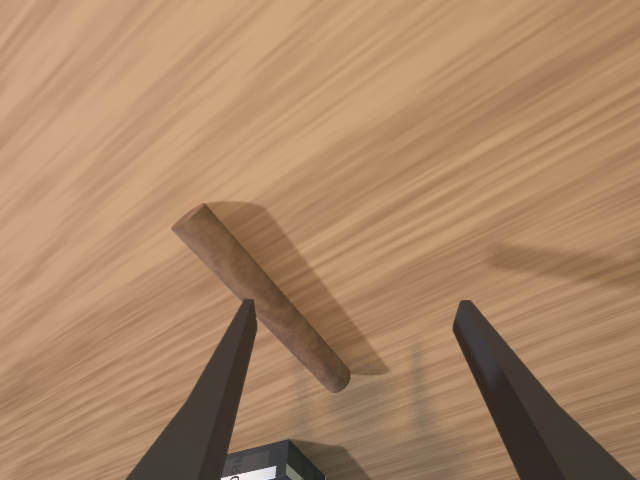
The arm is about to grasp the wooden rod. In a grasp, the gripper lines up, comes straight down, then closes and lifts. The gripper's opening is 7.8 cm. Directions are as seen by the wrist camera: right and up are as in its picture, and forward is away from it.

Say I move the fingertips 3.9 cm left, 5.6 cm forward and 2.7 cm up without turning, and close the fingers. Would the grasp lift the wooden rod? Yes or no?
No

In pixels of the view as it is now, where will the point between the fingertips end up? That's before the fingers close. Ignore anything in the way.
(275, 242)

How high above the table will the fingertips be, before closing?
0.8 cm

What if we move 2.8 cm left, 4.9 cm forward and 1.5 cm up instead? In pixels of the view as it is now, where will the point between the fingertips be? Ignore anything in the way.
(293, 264)

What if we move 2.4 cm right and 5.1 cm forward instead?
(388, 291)

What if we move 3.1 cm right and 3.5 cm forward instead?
(408, 296)
